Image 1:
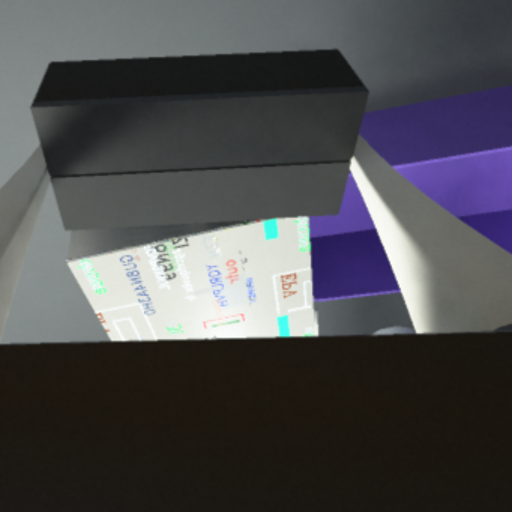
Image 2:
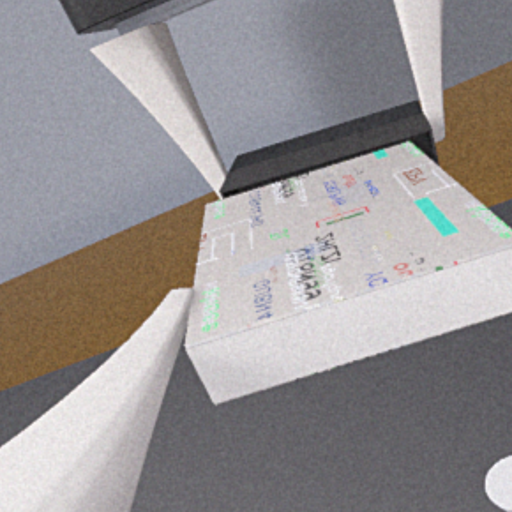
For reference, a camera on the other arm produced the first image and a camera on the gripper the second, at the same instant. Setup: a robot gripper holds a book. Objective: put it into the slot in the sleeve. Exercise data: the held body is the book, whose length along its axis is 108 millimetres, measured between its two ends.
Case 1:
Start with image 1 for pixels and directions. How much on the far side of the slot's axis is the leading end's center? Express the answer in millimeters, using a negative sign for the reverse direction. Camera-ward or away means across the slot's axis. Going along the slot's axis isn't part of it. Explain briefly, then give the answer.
Image 1: leading end at [183, 216], slot at [200, 196]
Image 2: leading end at [314, 195], slot at [331, 189]
Let g be the gap along the axis, d the offset away from image 1's camera, and s the offset to the right in image 1
s ≈ -6.6 mm
In image 1 it looks 7.6 mm out along the axis: 0.74 g - 0.68 d - 0.02 s = 7.6
In image 2 it looks 2.9 mm out along the axis: 0.36 g + 0.87 d - 0.34 s = 2.9
Solving: g = 7.8 mm, d = -2.5 mm
Final answer: -2.5
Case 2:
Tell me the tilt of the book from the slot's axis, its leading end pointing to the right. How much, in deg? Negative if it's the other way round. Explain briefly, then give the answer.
Leading end at [183, 216]
50 mm back along its center line: [206, 293]
If it were straight, that would be at [187, 295]
The difference has a component of 19.1 px to the right
At about 2.23 px/mm, that's 19.1 / 2.23 = 8.6 mm
Its tail end leans asin(8.6 / 50) = 10° that way, so its leading end points to the left
Final answer: -10
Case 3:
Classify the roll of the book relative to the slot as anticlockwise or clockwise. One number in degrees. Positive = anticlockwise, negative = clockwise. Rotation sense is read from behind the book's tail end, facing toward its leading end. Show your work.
Across its leading end, its midline runs from [70, 240] to [298, 191]
Matched to the slot, that would run from [71, 236] to [300, 195]
So it's rolled about 2° clockwise
Final answer: -2
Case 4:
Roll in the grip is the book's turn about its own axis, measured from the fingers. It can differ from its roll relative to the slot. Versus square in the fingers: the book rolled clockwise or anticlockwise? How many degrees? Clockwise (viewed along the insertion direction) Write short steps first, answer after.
Across its leading end, its midline runs from [70, 240] to [298, 191]
Square in the fingers, that would run from [70, 259] to [288, 175]
So it's rolled about 13° anticlockwise
Final answer: Anticlockwise, 13°
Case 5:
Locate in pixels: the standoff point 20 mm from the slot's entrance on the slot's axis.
[200, 232]
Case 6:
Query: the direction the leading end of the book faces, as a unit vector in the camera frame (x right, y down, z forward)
[-0.19, -0.77, -0.61]
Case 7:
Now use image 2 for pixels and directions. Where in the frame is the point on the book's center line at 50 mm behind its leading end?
[331, 240]
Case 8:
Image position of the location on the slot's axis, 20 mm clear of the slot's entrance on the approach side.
[330, 207]
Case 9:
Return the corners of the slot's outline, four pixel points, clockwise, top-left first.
[222, 192], [429, 131], [440, 186], [244, 241]
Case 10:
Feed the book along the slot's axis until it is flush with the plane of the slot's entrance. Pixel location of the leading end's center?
[315, 188]
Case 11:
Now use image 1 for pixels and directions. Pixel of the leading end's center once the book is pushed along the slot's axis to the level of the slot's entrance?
[182, 201]
